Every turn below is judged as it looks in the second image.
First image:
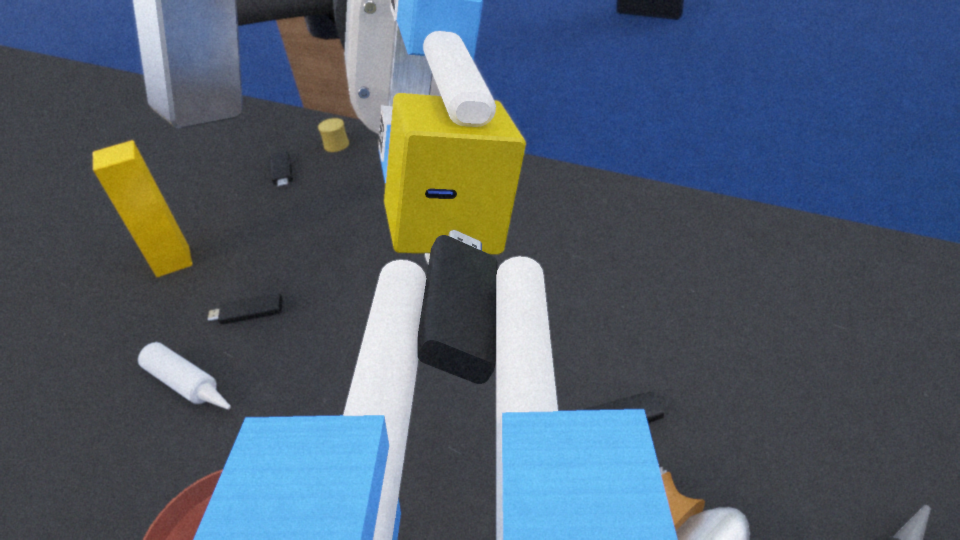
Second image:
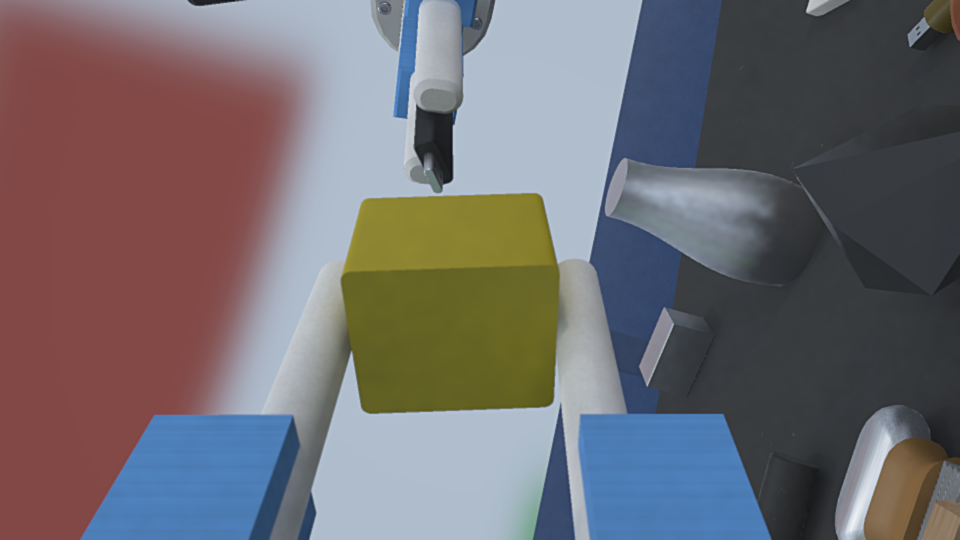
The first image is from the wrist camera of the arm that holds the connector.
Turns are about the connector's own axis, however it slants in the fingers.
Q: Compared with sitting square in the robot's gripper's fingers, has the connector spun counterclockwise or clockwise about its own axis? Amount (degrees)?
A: counterclockwise, 30°
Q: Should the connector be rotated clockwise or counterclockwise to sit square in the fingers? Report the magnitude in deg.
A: clockwise, 30°
